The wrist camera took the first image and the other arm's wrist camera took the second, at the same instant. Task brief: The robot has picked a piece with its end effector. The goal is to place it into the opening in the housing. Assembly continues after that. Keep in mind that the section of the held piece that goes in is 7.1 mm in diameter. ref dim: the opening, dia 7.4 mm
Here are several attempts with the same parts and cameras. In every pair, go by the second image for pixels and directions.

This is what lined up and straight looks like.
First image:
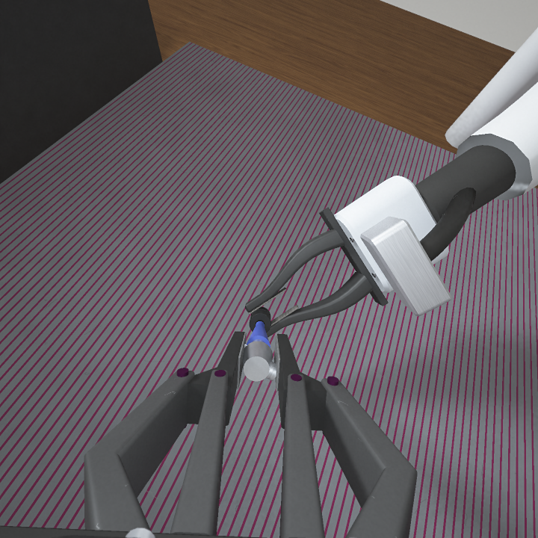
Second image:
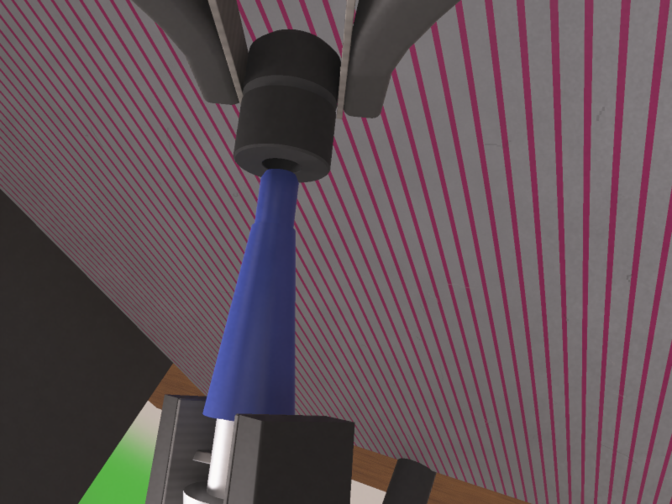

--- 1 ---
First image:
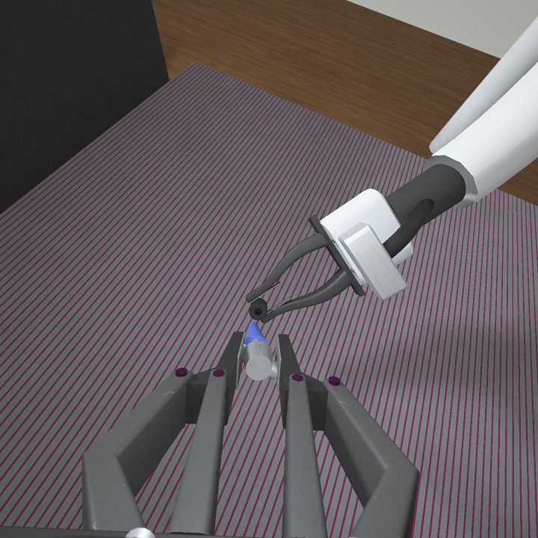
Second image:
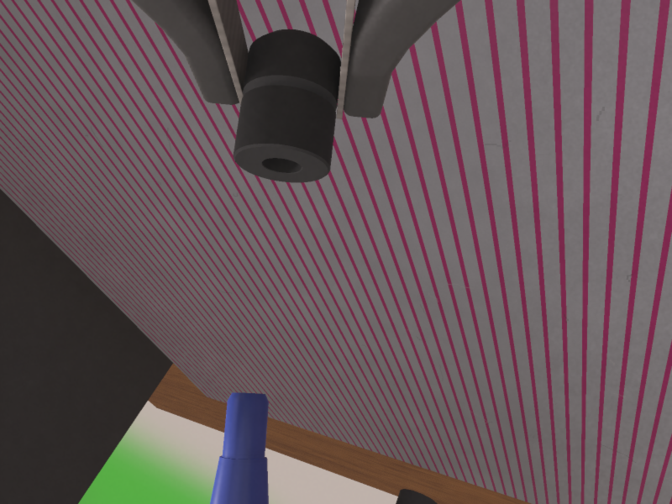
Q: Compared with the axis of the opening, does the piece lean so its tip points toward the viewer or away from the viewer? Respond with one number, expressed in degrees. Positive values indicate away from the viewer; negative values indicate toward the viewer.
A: +5
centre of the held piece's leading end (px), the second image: (248,393)
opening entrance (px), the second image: (281,166)

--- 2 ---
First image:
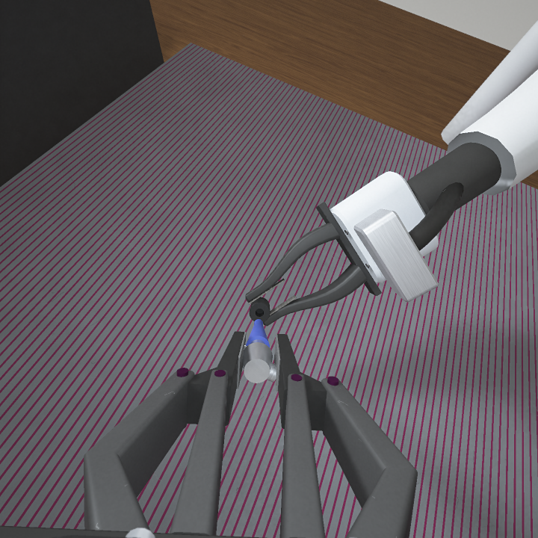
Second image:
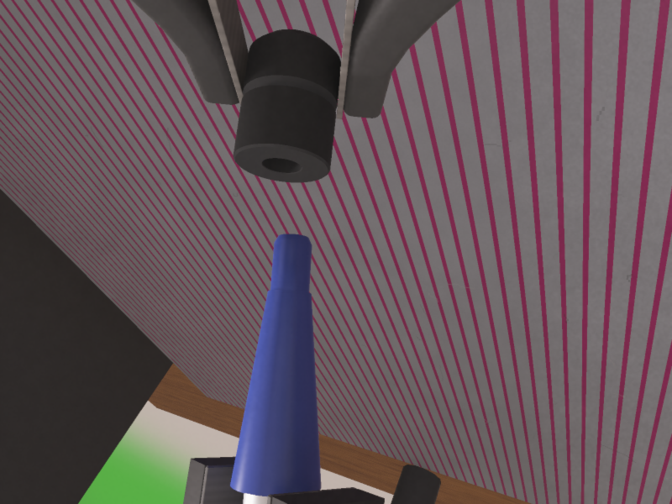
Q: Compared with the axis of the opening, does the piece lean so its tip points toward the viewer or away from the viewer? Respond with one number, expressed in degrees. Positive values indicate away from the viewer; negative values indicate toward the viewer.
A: 0
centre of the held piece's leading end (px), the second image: (293,237)
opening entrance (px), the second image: (281,166)
